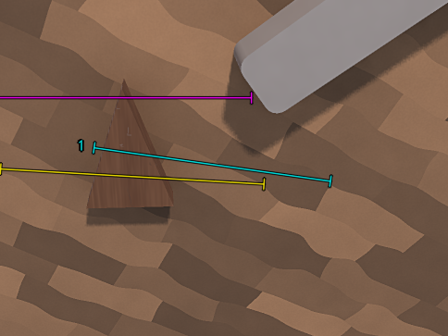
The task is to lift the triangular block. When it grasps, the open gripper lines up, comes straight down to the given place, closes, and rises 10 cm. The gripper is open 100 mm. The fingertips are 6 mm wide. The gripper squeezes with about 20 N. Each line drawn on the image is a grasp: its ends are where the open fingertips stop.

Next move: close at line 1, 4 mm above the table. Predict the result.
It's held firmly, and lifts cleanly.
